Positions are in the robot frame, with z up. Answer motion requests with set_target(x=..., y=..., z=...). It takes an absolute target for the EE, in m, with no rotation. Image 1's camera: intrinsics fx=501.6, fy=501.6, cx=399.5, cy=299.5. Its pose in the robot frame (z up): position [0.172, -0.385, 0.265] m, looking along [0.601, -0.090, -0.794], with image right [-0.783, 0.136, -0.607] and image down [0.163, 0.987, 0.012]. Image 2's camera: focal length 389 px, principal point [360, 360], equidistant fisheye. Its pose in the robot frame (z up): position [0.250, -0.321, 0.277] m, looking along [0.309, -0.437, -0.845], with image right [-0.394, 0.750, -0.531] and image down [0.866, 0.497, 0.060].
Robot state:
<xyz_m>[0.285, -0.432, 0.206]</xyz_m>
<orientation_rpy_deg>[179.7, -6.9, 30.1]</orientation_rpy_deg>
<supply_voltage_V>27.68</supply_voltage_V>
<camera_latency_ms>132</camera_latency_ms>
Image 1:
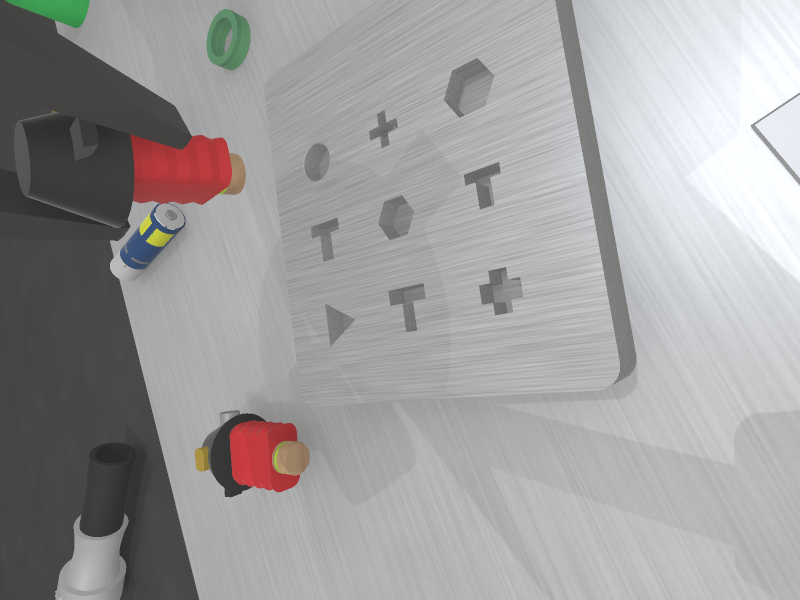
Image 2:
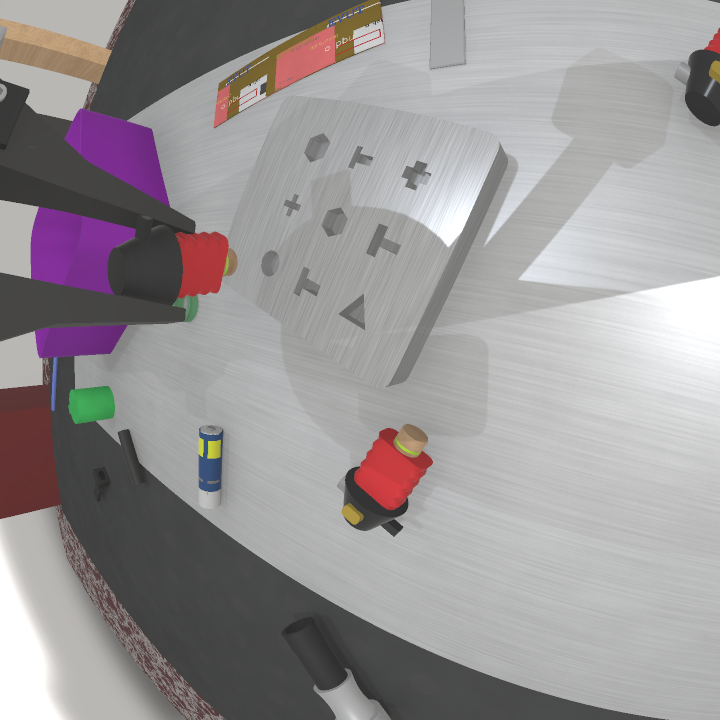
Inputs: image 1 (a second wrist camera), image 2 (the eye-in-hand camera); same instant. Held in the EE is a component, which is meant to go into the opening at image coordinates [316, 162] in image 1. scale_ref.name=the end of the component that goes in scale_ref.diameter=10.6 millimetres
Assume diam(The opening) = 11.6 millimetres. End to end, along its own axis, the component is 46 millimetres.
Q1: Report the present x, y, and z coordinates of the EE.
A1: [0.285, -0.432, 0.206]
